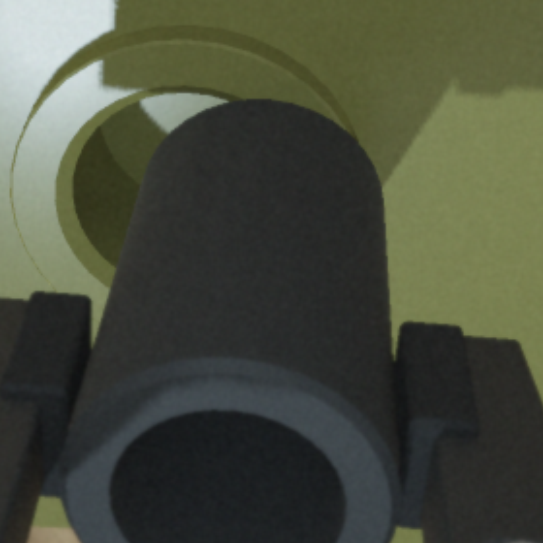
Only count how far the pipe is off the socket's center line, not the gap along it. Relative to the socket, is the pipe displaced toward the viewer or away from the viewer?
Toward the viewer
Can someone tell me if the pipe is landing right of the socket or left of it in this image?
It's landing right of it.
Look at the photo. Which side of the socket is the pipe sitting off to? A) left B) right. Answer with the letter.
B
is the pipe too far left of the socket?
no
